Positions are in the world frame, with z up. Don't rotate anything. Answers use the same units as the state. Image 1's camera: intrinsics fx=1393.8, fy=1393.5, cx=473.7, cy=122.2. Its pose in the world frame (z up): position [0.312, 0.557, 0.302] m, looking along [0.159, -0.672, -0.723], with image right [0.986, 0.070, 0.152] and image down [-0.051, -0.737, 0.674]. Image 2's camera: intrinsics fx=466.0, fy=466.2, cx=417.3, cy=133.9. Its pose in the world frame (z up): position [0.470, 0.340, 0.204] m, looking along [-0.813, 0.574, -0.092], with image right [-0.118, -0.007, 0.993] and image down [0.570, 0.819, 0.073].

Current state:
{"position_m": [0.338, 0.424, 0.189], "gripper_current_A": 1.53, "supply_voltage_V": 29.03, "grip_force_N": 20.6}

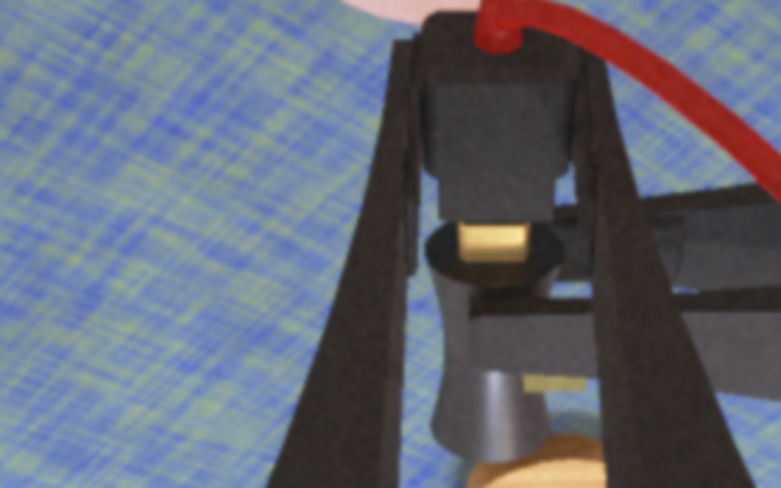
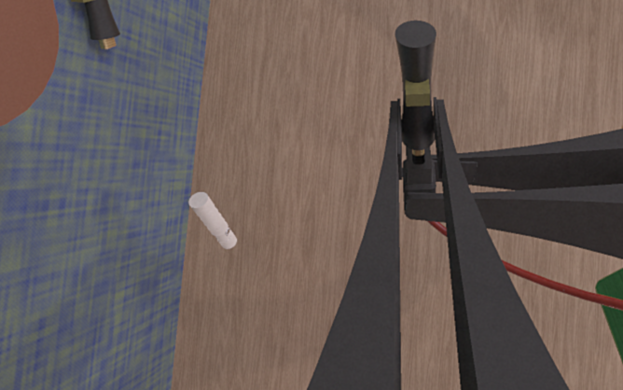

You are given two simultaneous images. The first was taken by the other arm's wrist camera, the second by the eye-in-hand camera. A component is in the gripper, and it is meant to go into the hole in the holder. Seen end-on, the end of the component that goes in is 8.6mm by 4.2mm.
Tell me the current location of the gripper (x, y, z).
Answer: [0.338, 0.424, 0.189]
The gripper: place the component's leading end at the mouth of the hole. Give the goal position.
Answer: [0.338, 0.428, 0.189]
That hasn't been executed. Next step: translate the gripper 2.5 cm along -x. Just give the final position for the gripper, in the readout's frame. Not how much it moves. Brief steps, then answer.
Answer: Now at [0.338, 0.424, 0.189]
Move by [-0.025, 0.000, 0.000]
x: 0.338 - 0.025 = 0.313
y: 0.424 + 0.000 = 0.424
z: 0.189 + 0.000 = 0.189
Final answer: [0.313, 0.424, 0.189]
